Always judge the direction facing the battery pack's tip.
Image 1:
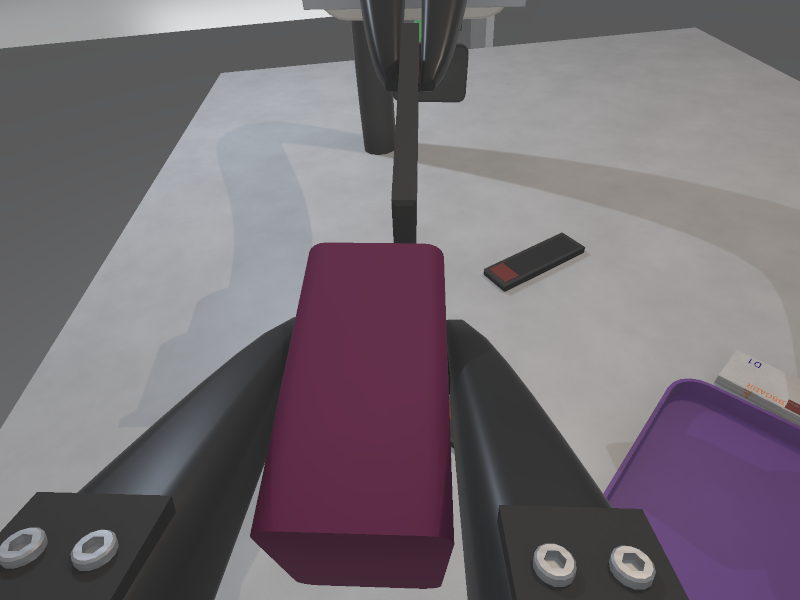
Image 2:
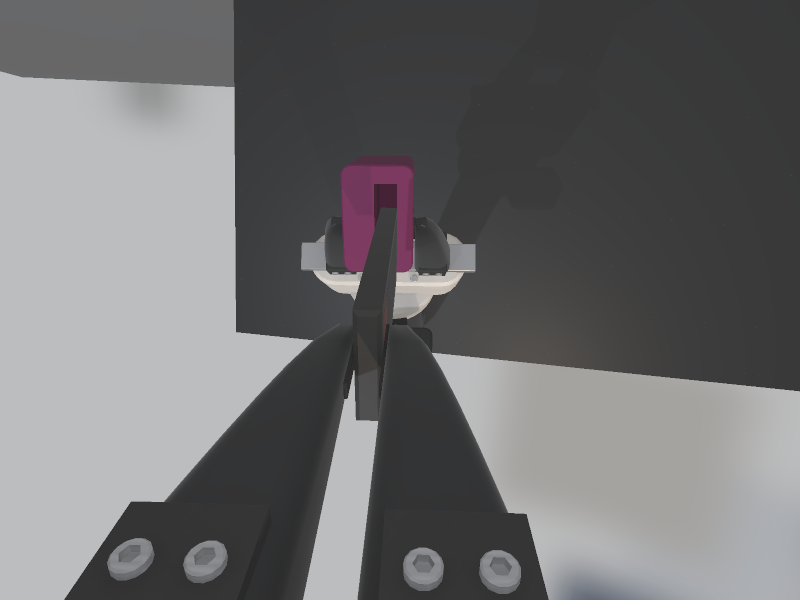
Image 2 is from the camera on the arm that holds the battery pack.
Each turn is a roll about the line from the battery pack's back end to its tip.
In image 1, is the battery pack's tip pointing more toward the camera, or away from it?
Toward
